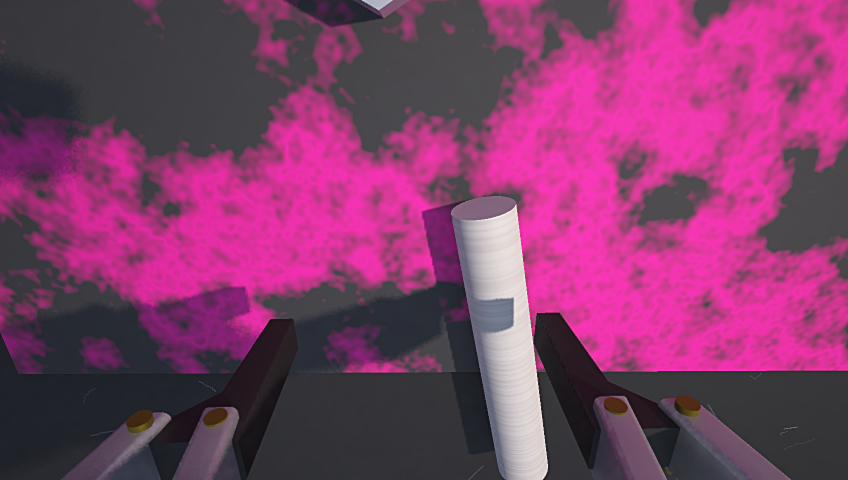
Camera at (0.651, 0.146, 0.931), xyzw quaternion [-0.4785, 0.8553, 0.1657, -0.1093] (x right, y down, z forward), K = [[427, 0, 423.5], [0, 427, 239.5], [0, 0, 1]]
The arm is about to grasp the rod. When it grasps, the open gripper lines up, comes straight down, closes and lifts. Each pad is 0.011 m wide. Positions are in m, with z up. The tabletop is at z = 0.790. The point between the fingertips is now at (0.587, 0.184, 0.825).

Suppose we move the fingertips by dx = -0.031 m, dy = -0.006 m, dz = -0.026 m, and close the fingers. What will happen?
It's held firmly, and lifts cleanly.

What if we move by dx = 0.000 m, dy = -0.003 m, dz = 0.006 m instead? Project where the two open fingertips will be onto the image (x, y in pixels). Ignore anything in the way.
(299, 341) and (549, 335)
